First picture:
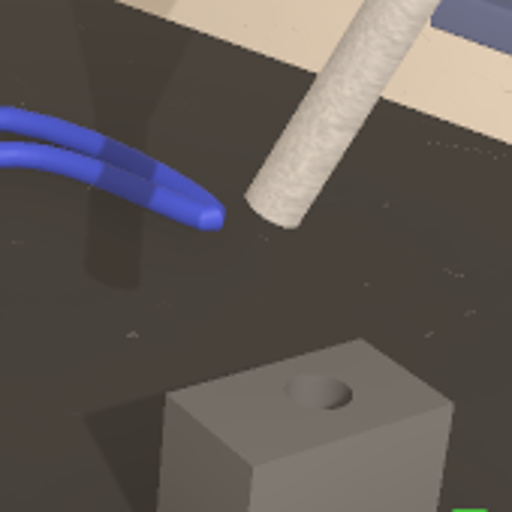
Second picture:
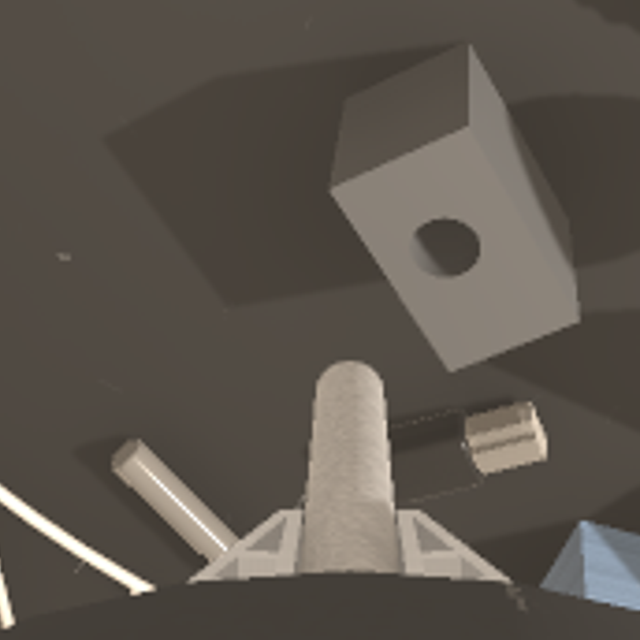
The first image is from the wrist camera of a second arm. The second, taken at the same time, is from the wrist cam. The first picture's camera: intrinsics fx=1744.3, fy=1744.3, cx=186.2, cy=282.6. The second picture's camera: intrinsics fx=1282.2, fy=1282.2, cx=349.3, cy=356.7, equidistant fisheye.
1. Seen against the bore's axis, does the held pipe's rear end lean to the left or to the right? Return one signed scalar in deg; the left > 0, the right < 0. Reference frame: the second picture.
-3
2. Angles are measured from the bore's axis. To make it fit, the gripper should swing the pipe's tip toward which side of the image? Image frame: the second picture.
Right
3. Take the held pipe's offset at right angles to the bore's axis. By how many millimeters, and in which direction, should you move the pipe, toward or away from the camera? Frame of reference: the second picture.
9.9 mm toward the camera
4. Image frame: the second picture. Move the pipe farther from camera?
No
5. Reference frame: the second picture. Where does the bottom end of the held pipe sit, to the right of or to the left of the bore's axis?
left
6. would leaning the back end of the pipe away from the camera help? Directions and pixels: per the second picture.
yes
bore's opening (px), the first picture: (318, 391)
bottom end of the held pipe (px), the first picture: (272, 208)
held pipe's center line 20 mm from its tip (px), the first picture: (330, 116)
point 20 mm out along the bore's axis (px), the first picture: (330, 290)
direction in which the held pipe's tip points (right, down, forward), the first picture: [-0.47, 0.76, 0.45]
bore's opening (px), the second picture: (445, 248)
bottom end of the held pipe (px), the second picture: (349, 394)
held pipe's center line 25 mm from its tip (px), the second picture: (349, 444)
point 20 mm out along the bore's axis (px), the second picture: (442, 318)
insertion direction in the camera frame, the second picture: [0.08, -0.62, 0.78]
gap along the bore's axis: 28.5 mm
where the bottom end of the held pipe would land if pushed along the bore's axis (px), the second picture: (362, 289)
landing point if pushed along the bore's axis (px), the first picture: (258, 350)
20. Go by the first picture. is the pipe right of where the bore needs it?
no
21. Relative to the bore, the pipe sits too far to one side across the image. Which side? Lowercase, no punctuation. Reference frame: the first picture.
left
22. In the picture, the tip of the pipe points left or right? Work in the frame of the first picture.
left
